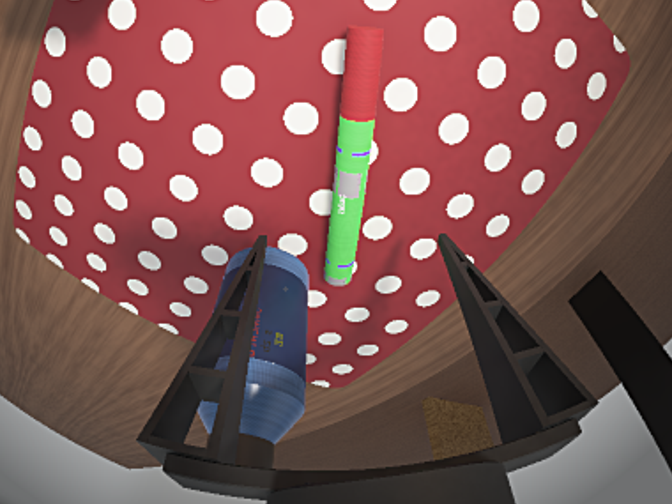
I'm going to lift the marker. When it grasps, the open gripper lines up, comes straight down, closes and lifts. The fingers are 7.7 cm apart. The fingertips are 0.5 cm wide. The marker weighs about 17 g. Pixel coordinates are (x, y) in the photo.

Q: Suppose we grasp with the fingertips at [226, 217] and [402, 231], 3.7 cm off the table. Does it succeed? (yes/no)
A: no
